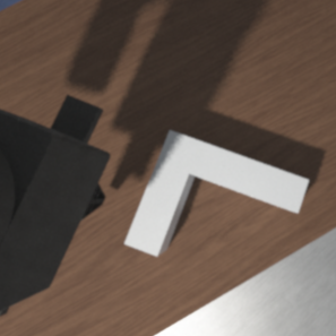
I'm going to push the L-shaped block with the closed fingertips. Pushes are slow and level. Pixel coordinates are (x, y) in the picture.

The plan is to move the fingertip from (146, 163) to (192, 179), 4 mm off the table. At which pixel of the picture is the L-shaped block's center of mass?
(207, 185)

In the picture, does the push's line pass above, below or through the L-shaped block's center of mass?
Through it

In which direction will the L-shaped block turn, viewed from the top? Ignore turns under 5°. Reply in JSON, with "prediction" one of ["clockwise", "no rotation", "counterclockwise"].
{"prediction": "no rotation"}
